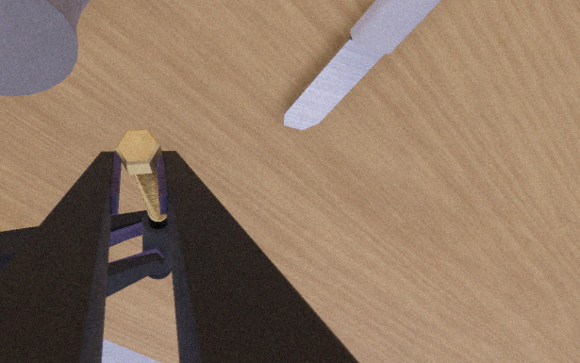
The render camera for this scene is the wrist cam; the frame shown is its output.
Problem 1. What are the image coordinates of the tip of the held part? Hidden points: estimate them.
x=158, y=212
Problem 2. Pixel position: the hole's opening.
x=158, y=220
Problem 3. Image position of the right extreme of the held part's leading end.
x=168, y=212
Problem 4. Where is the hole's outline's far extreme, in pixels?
x=158, y=211
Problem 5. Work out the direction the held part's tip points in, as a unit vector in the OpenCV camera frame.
[0.13, 0.49, 0.86]
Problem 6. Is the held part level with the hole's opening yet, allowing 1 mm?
No
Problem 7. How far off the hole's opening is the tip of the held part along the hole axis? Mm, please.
11.5 mm
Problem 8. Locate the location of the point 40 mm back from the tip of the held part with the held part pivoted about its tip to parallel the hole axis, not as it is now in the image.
x=159, y=119
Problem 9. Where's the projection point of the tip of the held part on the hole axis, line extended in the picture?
x=158, y=198
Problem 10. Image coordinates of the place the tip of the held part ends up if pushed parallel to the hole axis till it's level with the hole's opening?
x=158, y=233
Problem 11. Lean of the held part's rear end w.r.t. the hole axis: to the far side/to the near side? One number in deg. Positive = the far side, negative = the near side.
-11
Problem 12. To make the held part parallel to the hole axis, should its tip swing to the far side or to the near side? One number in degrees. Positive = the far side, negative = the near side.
-11
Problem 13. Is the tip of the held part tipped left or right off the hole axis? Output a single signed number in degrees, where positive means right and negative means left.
7
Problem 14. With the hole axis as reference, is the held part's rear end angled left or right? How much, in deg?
Left, 7°
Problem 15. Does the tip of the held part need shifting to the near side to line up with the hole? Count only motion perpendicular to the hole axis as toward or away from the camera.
No
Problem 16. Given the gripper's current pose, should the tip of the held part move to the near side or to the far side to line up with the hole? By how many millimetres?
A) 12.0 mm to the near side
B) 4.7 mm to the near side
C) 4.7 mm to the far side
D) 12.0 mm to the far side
C
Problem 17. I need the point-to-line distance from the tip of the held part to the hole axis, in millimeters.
4.7 mm
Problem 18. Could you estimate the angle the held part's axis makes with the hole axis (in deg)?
13°
